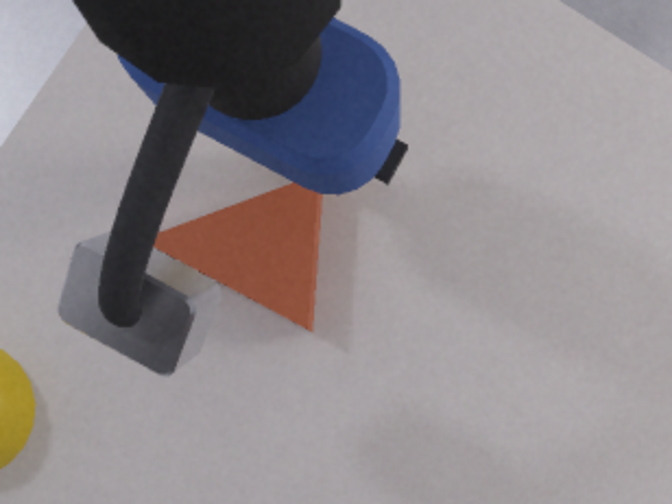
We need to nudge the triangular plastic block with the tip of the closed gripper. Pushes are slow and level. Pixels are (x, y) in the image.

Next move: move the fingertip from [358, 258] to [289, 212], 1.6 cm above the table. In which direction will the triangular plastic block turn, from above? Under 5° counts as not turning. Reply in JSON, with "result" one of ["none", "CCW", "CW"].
{"result": "CCW"}
